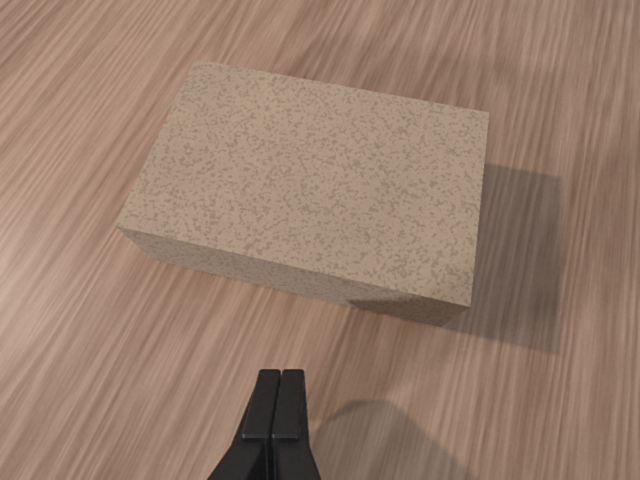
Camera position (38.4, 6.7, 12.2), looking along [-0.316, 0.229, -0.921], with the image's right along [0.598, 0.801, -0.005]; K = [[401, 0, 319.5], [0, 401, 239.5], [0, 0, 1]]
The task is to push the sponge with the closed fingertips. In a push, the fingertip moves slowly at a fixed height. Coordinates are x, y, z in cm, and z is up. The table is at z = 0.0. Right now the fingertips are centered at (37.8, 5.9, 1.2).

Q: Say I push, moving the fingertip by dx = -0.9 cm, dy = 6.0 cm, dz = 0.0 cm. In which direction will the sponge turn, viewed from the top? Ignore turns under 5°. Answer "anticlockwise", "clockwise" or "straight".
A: anticlockwise

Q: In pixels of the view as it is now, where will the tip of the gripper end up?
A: (432, 251)

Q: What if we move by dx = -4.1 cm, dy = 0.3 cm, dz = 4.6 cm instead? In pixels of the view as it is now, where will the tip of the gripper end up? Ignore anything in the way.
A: (143, 205)
